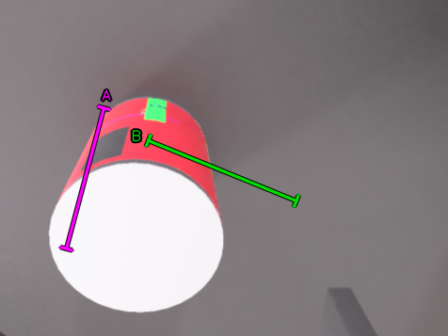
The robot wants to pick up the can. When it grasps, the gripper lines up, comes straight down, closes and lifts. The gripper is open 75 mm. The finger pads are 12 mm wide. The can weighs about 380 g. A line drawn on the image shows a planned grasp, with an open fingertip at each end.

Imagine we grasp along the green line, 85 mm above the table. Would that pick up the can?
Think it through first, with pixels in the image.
Open fingertips: (148, 140) and (296, 200)
Way in: a finger hits the can at (127, 171).
Answer: No.
